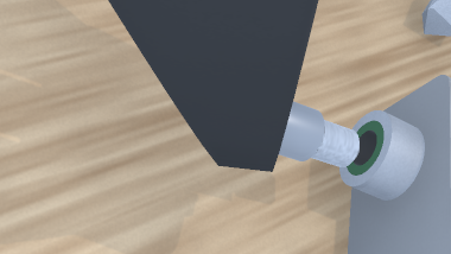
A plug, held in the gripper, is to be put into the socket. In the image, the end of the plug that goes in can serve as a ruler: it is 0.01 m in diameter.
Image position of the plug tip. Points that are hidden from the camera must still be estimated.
x=350, y=150
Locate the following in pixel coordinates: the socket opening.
x=364, y=147
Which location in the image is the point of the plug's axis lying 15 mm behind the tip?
x=304, y=134
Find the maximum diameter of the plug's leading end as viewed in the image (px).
27 px
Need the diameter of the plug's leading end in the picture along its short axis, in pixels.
17 px
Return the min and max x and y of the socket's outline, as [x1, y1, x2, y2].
[352, 130, 377, 165]
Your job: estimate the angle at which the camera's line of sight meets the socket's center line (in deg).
58.5 degrees
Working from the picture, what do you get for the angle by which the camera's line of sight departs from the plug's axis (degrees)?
52.7 degrees
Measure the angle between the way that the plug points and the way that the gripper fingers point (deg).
54.9 degrees
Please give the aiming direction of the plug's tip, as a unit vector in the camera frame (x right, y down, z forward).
[0.83, 0.25, 0.50]
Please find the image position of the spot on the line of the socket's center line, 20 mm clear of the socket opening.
x=306, y=121
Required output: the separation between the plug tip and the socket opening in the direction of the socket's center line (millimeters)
11 mm
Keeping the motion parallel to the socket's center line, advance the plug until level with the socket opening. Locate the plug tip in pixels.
x=384, y=165
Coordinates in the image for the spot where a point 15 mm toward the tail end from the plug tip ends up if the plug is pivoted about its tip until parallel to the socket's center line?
x=302, y=128
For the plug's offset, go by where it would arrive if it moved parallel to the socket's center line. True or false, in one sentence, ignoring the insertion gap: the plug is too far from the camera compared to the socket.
False, it is not too far from the camera.
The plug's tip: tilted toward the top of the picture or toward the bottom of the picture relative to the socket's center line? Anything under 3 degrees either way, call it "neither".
up
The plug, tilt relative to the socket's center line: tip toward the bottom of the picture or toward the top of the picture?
up
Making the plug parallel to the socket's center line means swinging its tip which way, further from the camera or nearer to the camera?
nearer
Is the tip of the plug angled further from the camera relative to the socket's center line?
yes
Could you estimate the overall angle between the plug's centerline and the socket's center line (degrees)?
8.1 degrees
